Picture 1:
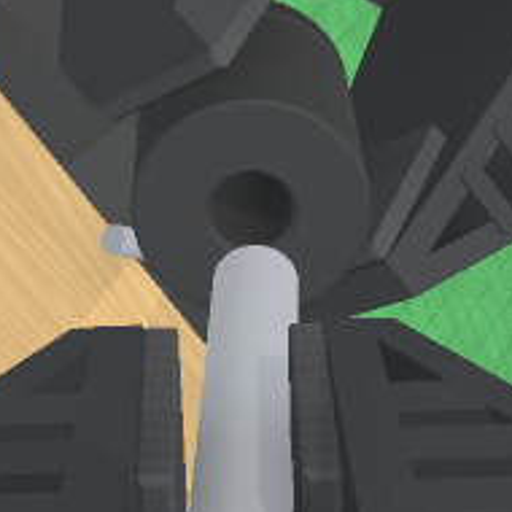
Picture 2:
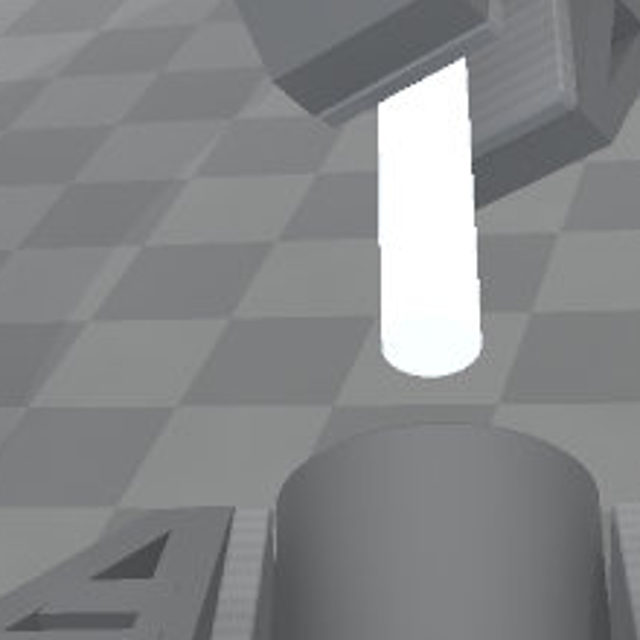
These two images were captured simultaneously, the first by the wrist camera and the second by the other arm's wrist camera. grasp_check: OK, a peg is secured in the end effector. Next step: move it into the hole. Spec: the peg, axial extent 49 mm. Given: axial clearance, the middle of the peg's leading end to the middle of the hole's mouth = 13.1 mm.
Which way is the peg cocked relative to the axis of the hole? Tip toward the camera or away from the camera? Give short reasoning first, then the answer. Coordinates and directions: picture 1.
If it were straight, the peg would be seen about 28° from end-on
It's seen about 31° from end-on
Its tail end leans 31 - 28 = 3° away from the camera, so its tip points toward the camera
Final answer: toward

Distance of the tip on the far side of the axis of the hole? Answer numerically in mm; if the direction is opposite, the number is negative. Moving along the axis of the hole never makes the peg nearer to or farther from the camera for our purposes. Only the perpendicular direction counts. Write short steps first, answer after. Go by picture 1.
Picture 1: tip at (255, 282), hole at (251, 213)
Picture 2: tip at (431, 346), hole at (438, 504)
Let g be the gap along the axis, d the offset away from picture 1's camera, and s the offset to the right in picture 1
s ≈ 0.0 mm
In picture 1 it looks 5.8 mm out along the axis: 0.44 g + 0.9 d = 5.8
In picture 2 it looks 11.4 mm out along the axis: 0.87 g - 0.28 d + 0.4 s = 11.4
Solving: g = 13.1 mm, d = 0.0 mm
Final answer: 0.0

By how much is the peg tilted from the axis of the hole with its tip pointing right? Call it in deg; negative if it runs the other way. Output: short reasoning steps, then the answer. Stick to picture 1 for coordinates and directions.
Tip at (255, 282)
20 mm back along its center line: (246, 421)
If it were straight, that would be at (263, 410)
The difference has a component of 17.3 px left
At about 13.51 px/mm, that's 17.3 / 13.51 = 1.3 mm
Its tail end leans asin(1.3 / 20) = 4° that way, so its tip points right
Final answer: +4
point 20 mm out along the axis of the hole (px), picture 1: (257, 322)
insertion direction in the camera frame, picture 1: [-0.04, -0.50, 0.87]
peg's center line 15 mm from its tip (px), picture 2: (426, 192)
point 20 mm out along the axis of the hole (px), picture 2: (429, 267)
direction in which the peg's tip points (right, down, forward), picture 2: [0.05, 0.83, -0.56]
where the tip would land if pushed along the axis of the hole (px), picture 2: (437, 504)
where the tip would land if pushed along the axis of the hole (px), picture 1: (251, 213)
